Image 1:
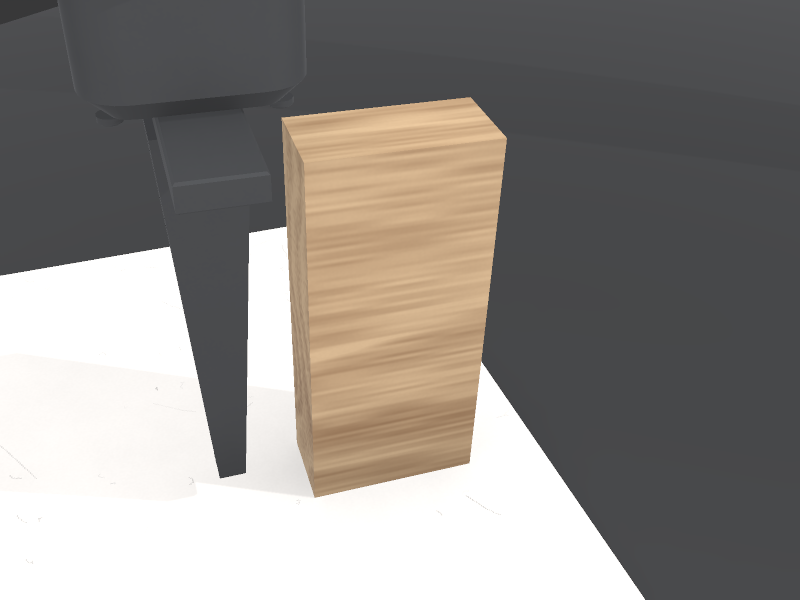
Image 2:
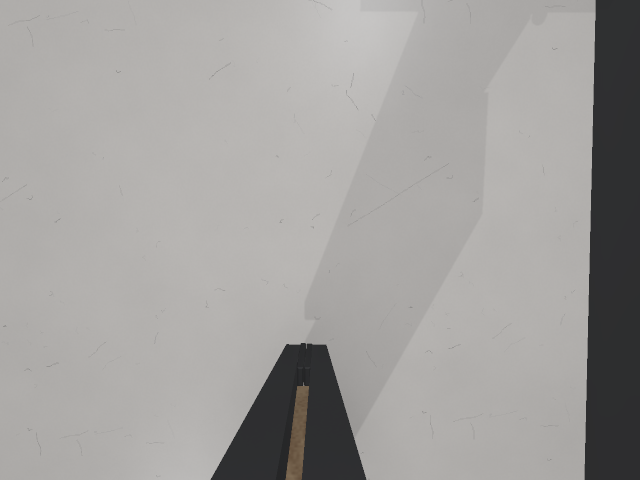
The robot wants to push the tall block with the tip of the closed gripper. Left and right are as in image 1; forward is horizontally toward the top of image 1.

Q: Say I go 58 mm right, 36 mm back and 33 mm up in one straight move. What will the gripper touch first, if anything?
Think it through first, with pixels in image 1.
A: Path of the gripper's tip: (228, 457) to (459, 481)
Height above the table: 11 mm to 44 mm
After 24 mm, a finger hits the tall block at (294, 140).
Answer: The tall block
